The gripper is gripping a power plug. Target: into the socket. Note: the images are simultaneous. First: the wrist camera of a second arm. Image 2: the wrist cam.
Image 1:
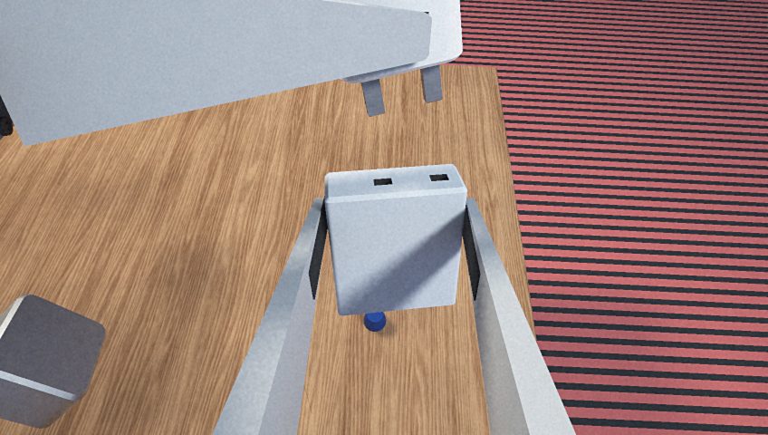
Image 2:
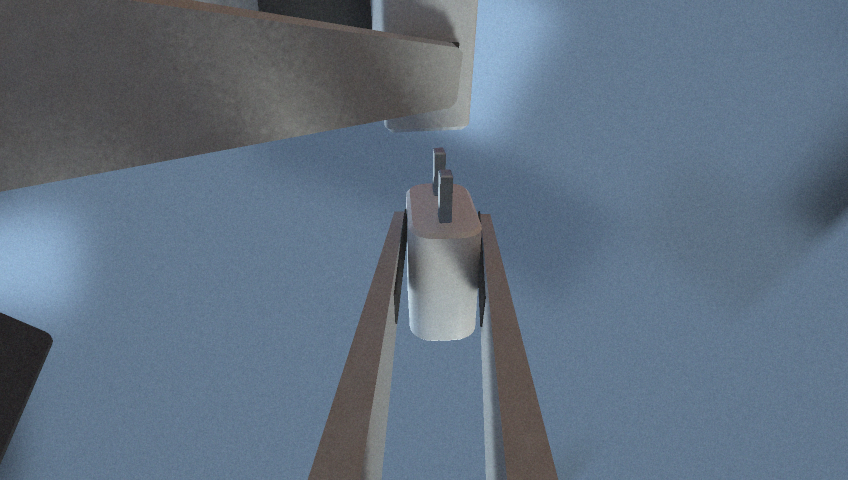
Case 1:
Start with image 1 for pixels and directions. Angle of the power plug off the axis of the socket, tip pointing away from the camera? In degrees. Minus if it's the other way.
+2
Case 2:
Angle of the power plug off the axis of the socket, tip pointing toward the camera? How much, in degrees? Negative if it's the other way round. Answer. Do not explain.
-2
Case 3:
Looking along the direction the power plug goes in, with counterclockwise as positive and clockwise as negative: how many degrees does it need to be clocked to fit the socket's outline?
-5°
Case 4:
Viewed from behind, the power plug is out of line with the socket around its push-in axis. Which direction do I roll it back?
Clockwise
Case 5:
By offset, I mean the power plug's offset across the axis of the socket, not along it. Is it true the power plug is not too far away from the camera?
No
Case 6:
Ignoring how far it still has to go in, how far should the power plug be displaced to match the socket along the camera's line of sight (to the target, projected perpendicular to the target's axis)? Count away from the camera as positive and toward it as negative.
-10.7 mm
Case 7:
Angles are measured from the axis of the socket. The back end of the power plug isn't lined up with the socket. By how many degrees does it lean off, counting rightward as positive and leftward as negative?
-8°
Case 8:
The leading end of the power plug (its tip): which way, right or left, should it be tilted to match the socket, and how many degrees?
Left, 8°
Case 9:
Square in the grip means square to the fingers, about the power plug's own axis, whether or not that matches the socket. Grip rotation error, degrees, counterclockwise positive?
-6°
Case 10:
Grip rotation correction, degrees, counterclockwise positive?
+6°
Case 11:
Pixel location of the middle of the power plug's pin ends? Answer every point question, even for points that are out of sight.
(404, 106)
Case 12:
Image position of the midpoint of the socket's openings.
(411, 179)
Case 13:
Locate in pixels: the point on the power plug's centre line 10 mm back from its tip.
(401, 81)
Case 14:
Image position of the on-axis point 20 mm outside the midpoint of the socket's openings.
(412, 131)
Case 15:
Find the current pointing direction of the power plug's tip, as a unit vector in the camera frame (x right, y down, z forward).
[0.16, 0.79, 0.60]
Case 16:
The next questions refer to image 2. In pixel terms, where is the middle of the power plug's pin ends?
(442, 160)
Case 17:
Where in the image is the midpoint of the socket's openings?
(409, 86)
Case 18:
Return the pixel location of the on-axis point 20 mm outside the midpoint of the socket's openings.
(409, 146)
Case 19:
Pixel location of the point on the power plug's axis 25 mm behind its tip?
(440, 227)
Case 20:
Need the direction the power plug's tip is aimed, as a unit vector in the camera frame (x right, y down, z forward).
[0.01, -0.88, -0.47]
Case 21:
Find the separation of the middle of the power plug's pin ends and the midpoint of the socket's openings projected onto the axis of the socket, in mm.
25.1 mm
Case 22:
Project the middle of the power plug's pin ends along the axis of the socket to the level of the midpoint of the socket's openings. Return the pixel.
(445, 86)
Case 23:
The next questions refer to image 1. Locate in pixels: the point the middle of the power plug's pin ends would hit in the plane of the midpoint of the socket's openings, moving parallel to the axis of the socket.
(404, 165)
